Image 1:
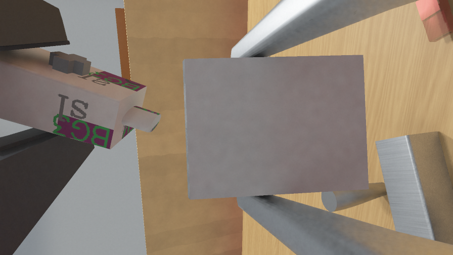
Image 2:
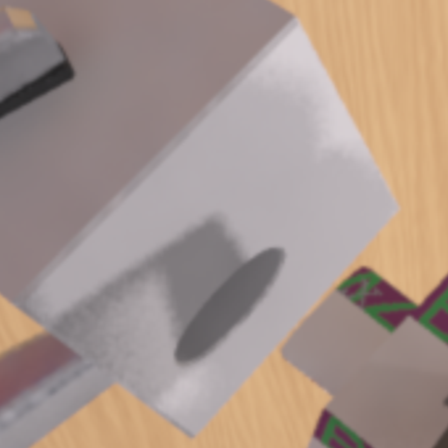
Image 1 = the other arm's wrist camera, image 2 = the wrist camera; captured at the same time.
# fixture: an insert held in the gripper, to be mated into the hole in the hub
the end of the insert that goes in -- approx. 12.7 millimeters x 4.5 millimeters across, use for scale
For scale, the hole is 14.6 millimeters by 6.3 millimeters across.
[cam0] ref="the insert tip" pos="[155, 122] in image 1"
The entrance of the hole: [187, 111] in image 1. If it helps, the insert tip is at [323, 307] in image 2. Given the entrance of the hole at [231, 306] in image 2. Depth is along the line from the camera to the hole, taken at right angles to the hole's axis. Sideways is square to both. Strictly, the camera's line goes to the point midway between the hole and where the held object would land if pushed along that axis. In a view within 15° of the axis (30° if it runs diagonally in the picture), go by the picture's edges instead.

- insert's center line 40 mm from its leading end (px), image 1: [18, 78]
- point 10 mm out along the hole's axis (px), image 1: [150, 112]
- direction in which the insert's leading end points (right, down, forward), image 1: [0.95, 0.31, 0.06]
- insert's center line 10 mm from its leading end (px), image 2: [407, 373]
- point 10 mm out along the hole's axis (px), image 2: [302, 359]
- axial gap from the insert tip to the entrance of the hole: 9.6 mm
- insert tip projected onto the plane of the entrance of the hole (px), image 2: [253, 257]
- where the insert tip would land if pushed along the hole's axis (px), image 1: [188, 121]
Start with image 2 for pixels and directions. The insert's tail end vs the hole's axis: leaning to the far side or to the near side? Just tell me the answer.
far side
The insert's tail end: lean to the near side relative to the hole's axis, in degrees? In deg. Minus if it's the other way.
-20
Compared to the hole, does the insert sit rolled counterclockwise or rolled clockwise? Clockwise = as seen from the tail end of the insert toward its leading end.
clockwise
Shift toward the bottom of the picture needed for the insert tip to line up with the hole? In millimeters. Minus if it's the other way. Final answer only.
5.0
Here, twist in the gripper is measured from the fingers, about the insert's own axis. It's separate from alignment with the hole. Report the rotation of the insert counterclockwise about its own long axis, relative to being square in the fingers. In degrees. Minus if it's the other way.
1
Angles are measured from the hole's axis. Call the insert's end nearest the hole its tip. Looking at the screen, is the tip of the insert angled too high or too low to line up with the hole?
Too high
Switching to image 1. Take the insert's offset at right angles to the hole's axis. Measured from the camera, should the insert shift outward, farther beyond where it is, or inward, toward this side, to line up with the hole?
Inward
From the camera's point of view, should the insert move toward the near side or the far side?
Toward the near side.
